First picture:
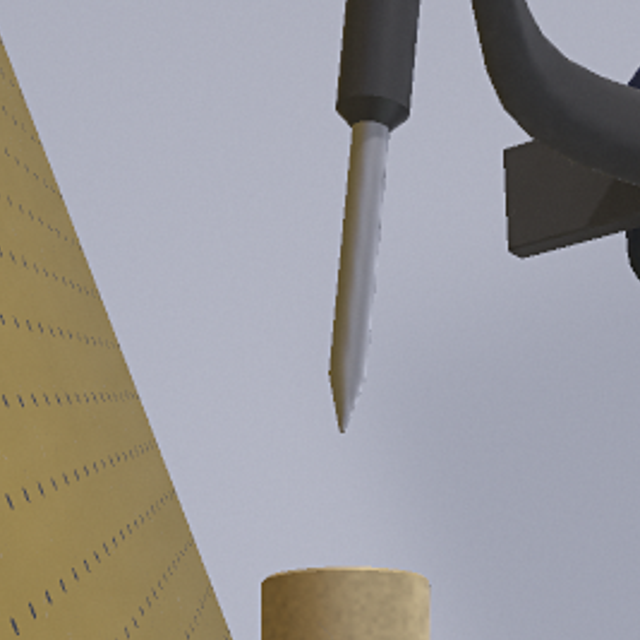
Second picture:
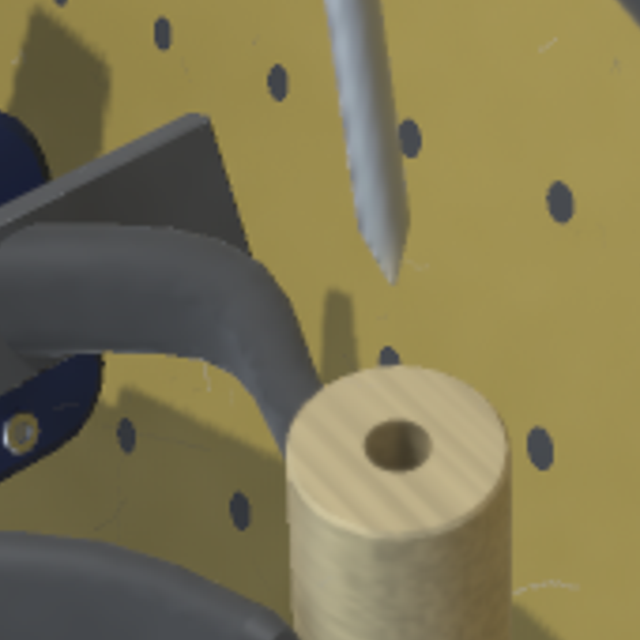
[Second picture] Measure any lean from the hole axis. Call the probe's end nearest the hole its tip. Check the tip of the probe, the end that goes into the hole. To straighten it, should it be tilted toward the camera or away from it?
Toward the camera
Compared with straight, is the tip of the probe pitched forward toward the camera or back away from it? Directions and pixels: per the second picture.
The tip is pitched back away from the camera.
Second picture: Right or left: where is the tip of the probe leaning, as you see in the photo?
right
